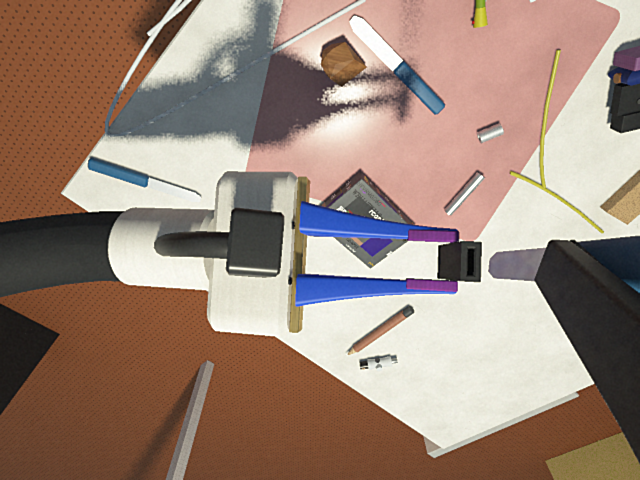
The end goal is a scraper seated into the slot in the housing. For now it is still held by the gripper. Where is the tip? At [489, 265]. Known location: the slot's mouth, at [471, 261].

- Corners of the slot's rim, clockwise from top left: [468, 247], [474, 248], [474, 275], [467, 274]
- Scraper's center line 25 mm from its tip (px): [513, 265]
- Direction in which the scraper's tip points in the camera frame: [0.03, 0.07, 1.00]
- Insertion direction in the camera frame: [0.01, 0.07, 1.00]
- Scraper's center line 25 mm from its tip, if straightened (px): [514, 265]
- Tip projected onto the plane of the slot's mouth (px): [469, 265]

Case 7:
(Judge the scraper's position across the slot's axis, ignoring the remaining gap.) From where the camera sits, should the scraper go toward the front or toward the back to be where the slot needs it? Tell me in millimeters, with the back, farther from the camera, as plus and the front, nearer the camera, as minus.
+1 mm

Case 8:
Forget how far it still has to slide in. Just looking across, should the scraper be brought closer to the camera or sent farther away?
farther away

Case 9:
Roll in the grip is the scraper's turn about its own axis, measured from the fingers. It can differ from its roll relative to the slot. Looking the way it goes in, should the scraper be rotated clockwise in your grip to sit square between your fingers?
No

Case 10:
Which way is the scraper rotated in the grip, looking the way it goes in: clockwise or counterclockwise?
clockwise

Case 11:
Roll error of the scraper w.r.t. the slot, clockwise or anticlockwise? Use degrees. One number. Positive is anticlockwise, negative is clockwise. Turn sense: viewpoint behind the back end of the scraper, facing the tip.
-5

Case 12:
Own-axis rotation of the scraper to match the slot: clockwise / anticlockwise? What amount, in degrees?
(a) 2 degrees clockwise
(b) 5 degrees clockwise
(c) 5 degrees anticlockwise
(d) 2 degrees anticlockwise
c

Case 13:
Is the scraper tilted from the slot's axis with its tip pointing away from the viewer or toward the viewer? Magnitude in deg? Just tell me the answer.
Away, 1 degree
